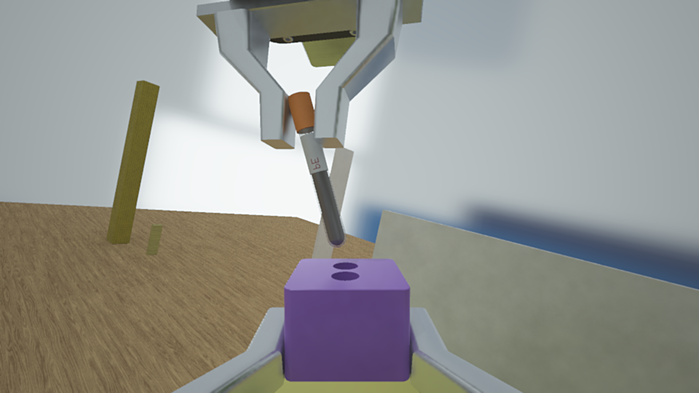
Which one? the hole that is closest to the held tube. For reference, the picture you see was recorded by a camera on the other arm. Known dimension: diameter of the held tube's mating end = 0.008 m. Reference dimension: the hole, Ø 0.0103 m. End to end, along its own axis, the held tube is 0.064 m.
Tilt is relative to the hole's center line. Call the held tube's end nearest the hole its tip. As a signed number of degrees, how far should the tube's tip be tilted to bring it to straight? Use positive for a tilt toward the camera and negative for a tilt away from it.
-3°
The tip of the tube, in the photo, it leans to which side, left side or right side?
right
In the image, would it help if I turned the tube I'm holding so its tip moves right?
No
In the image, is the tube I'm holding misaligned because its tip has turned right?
Yes
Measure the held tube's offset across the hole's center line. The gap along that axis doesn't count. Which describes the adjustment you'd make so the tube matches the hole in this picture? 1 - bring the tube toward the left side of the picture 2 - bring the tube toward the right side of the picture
2
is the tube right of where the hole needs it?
no
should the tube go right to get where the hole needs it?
yes
